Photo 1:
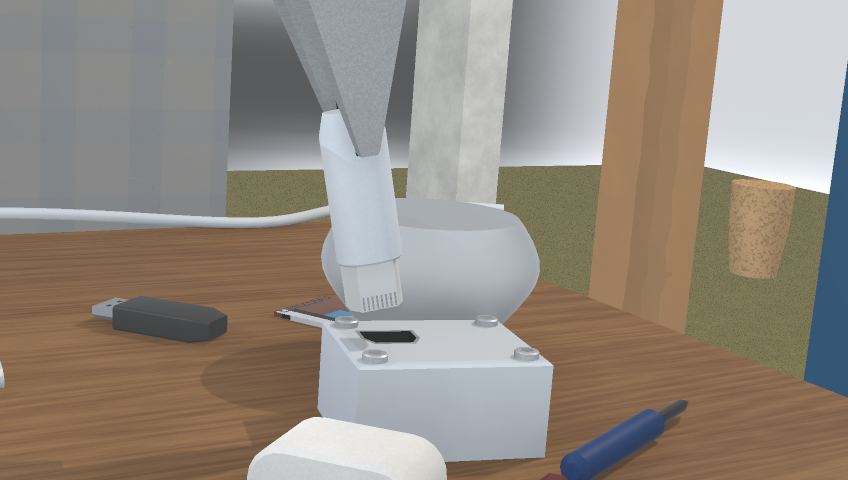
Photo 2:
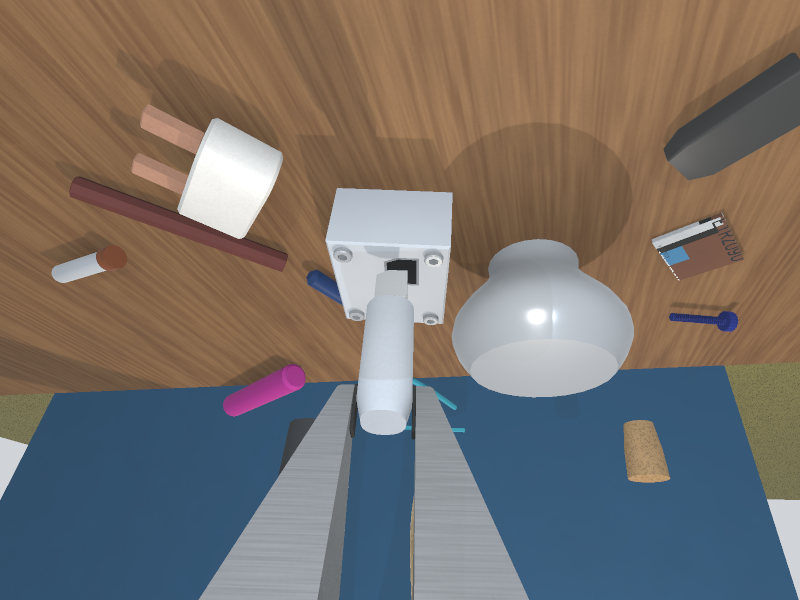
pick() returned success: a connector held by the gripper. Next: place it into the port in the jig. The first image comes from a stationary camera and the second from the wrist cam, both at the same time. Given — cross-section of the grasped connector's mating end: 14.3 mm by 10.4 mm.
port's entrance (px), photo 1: (389, 336)
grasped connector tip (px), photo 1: (376, 305)
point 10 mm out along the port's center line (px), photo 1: (392, 301)
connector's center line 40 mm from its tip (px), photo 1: (355, 157)
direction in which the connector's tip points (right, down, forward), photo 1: [0.13, 0.97, 0.20]
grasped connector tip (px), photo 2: (392, 284)
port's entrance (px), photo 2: (401, 271)
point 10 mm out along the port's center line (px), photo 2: (399, 294)
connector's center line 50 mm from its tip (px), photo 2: (383, 414)
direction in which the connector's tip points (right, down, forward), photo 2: [0.02, -0.74, 0.67]
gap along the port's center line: 9 mm
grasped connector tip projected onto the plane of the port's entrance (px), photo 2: (394, 263)
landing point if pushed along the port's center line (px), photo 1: (374, 339)

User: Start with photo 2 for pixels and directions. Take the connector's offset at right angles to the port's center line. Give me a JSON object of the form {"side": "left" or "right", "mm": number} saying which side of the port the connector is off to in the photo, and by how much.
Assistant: {"side": "left", "mm": 3}

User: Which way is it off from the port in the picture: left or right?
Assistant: Left

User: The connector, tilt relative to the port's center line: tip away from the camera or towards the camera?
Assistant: away

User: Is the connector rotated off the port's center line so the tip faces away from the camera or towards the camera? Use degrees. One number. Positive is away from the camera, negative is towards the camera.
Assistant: 11

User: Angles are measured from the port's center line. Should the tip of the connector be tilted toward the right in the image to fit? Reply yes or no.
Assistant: yes

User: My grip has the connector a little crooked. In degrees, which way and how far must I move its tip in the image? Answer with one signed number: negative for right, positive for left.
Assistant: -2°

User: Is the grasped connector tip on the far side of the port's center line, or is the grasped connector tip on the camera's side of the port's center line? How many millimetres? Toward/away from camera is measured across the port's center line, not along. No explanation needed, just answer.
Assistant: camera's side, 5 mm

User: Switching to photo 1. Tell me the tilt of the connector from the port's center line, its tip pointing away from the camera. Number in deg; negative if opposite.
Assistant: 0

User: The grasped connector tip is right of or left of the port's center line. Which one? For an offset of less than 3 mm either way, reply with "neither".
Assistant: left

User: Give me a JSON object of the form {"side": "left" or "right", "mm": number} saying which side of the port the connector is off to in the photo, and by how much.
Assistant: {"side": "left", "mm": 4}
